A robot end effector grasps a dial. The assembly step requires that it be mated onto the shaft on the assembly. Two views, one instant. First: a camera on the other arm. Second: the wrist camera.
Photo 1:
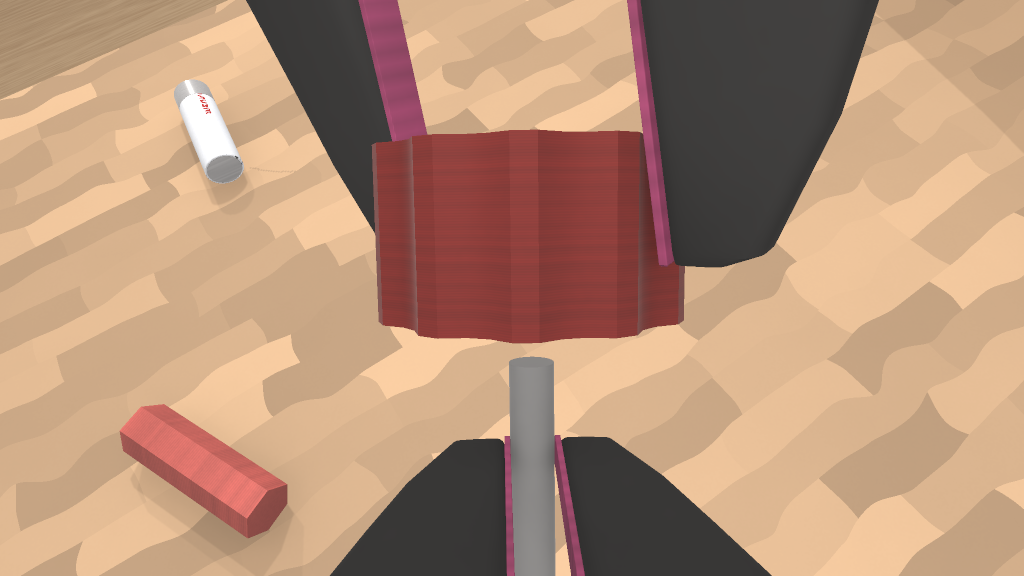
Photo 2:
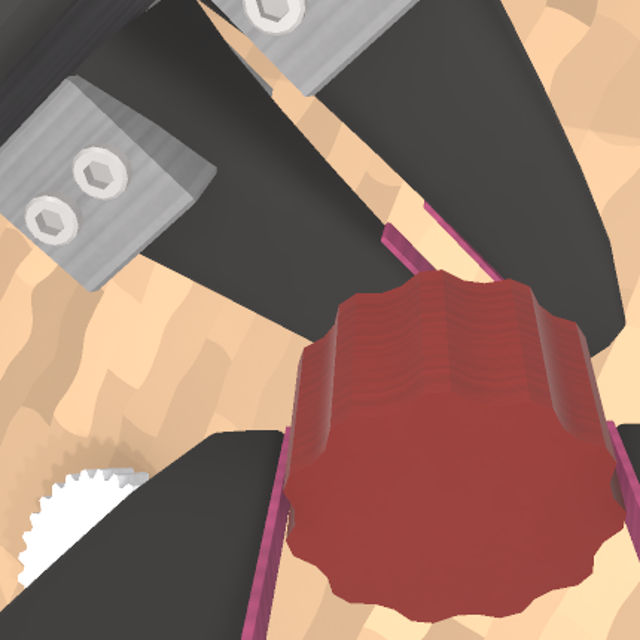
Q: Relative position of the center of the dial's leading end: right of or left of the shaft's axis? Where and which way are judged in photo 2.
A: Left

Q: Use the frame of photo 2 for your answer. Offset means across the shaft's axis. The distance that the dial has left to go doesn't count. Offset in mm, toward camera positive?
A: 20.3 mm

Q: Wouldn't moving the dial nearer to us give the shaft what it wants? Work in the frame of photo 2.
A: No

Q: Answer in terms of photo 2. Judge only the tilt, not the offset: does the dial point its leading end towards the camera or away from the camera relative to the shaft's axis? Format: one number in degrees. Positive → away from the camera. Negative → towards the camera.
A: 0

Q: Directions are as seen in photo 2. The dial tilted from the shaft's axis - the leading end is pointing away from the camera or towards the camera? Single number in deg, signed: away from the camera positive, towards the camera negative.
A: 0
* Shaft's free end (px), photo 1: [531, 361]
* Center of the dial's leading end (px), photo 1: [530, 311]
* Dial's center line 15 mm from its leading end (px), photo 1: [529, 150]
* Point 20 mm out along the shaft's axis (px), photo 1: [529, 210]
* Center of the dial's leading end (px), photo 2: [445, 390]
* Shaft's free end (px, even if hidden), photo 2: [573, 441]
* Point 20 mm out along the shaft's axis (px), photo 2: [604, 591]
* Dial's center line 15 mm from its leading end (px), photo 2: [453, 515]
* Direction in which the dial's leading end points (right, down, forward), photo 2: [-0.01, -0.56, 0.83]
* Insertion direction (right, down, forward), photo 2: [-0.01, -0.56, 0.83]
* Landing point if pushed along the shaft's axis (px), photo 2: [440, 319]
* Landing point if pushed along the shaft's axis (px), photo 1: [532, 420]

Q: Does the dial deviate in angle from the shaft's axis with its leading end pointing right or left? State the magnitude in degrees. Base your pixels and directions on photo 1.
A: 0°
